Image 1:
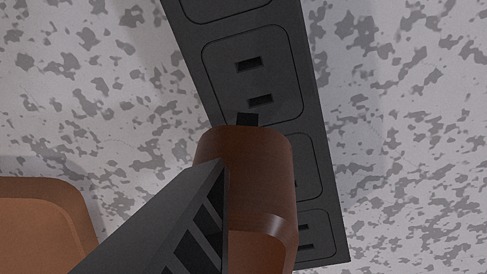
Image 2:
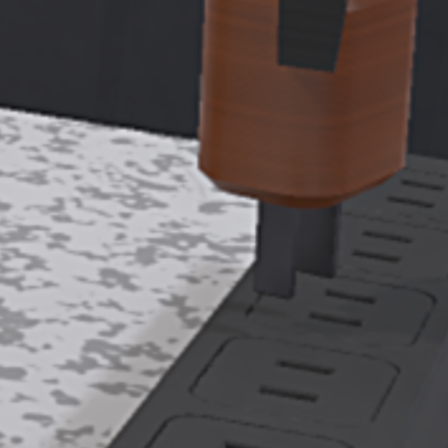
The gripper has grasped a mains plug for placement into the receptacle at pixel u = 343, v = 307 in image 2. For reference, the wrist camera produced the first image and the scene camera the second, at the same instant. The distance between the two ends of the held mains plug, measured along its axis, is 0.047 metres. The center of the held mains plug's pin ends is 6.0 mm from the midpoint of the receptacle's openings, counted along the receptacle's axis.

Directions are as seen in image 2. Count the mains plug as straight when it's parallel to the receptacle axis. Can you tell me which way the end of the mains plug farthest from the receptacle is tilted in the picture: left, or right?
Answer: Left

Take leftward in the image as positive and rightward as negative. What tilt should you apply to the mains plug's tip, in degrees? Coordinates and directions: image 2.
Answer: 3°

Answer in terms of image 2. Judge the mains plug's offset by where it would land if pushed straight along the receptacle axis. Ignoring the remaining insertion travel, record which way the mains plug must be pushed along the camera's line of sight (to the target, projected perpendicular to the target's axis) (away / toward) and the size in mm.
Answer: Away, 11.3 mm

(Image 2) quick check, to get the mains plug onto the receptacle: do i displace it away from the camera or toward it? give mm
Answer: away from the camera, 11.3 mm

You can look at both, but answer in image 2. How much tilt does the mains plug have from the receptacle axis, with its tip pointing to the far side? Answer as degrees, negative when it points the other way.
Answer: 1

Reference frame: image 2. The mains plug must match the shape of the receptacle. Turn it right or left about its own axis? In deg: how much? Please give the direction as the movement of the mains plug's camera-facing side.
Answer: 19 deg right

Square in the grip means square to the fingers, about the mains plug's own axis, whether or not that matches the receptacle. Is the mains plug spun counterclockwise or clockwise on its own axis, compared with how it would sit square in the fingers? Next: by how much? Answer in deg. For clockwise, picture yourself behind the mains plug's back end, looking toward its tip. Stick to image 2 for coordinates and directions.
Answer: 25 deg clockwise
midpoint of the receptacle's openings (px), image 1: [254, 83]
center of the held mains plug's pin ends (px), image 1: [247, 131]
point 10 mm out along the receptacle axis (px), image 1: [255, 99]
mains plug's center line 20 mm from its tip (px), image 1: [243, 176]
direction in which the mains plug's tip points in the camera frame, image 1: [0.07, -0.60, 0.79]
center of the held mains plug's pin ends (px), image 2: [295, 284]
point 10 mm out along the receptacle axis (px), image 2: [351, 245]
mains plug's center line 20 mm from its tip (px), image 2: [303, 154]
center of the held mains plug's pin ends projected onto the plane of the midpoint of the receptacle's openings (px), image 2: [290, 323]
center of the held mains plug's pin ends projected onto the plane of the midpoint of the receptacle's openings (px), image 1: [247, 120]
